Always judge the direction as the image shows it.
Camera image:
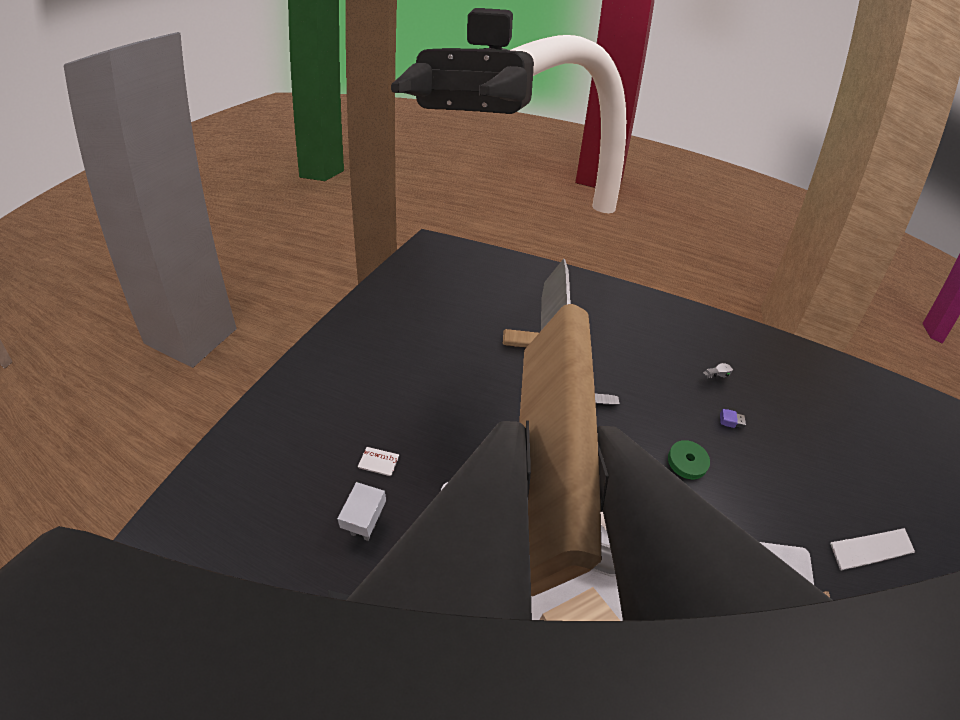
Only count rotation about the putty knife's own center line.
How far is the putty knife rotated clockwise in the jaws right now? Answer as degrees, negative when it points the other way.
29

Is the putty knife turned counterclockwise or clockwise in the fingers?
clockwise
